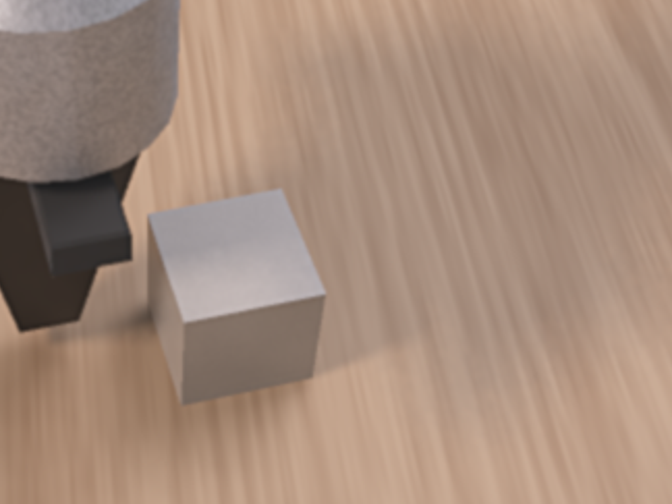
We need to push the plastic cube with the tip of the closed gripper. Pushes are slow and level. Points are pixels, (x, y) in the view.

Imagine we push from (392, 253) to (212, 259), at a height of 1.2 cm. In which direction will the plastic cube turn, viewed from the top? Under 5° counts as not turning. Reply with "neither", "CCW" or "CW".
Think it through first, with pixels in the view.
In the view, it goes mostly left.
The center of mass is at (231, 297).
The push's line passes above the center of mass.
Pushing left, above the center of mass, turns it counterclockwise.
Answer: CCW
